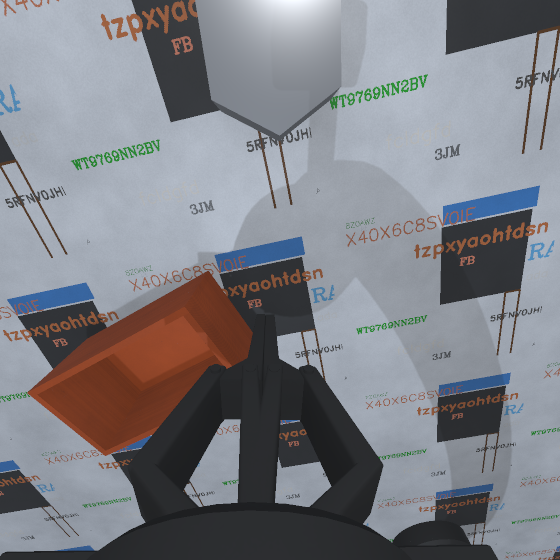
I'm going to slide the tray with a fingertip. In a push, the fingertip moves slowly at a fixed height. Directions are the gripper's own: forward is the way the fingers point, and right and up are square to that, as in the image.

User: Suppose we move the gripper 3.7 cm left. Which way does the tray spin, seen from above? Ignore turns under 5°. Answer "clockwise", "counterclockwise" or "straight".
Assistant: counterclockwise
